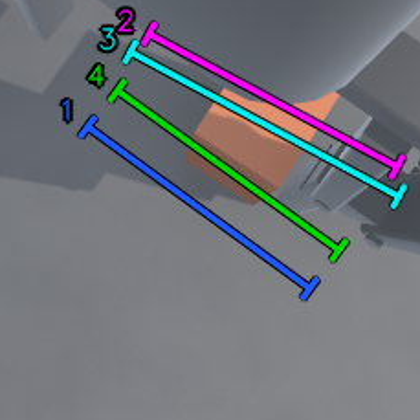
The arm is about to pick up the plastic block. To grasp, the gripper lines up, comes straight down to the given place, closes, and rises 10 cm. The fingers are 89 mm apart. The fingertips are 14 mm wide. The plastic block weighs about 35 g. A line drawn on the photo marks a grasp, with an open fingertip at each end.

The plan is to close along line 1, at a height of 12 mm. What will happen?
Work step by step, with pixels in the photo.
Open fingertips: (87, 126) and (309, 288)
Way in: clear.
Between the pads: nothing. They close 5 mm to the side of it.
Answer: The fingers miss it, and close on air.
